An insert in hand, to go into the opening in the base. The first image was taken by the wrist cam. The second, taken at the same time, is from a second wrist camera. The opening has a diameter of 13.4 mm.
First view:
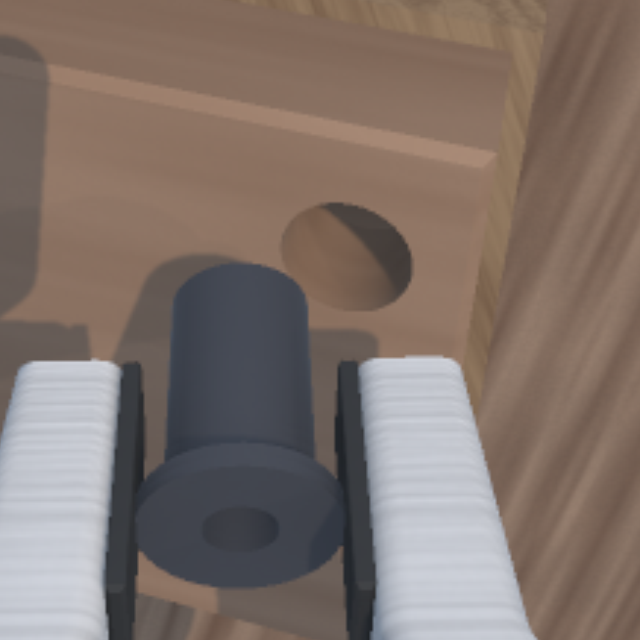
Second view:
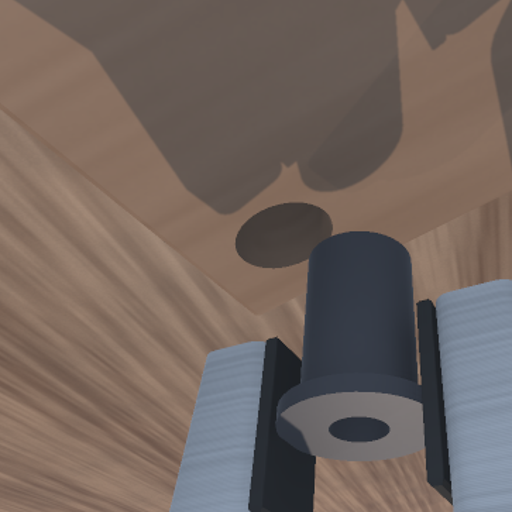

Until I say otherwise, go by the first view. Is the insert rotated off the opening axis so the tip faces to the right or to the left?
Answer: left
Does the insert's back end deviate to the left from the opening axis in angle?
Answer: no
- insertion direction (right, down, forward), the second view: [-0.29, -0.77, 0.57]
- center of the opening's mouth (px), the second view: (284, 237)
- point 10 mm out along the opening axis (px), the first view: (326, 329)
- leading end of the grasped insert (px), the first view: (240, 308)
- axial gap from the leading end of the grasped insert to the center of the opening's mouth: 0.97 cm
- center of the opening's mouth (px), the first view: (346, 258)
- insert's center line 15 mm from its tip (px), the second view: (359, 371)
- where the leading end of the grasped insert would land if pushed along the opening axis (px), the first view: (264, 242)
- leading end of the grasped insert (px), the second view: (360, 264)
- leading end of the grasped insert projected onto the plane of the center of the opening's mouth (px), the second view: (338, 208)
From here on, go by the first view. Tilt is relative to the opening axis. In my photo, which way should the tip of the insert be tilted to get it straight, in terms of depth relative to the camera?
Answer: Away from the camera
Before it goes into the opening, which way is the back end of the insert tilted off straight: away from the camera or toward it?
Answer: The back end is tilted 5° away from the camera.
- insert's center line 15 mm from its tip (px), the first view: (240, 453)
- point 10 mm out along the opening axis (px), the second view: (302, 296)
